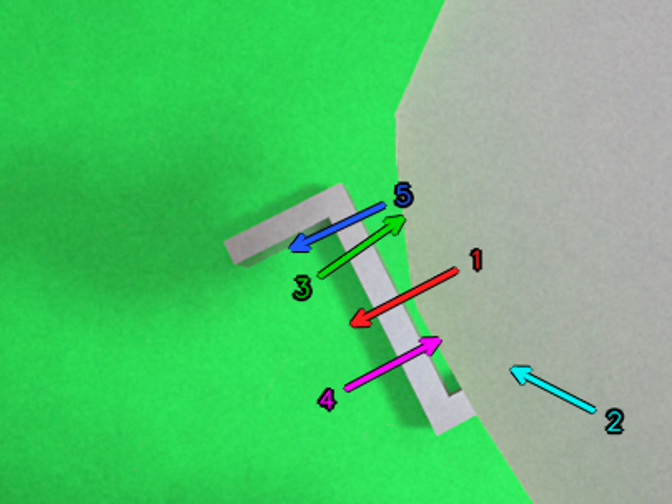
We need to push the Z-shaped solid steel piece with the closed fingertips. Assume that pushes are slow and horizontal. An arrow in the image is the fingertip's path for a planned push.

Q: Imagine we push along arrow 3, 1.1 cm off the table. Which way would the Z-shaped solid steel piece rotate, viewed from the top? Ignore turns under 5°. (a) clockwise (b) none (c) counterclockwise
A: a

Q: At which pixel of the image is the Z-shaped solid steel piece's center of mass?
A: (390, 305)

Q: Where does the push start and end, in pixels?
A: From (320, 275) to (401, 219)
